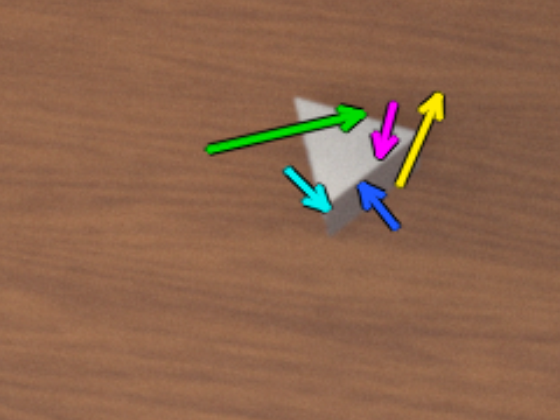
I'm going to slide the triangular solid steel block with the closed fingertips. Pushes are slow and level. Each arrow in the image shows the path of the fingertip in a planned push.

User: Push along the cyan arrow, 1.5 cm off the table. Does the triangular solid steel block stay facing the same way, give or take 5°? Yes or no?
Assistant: No
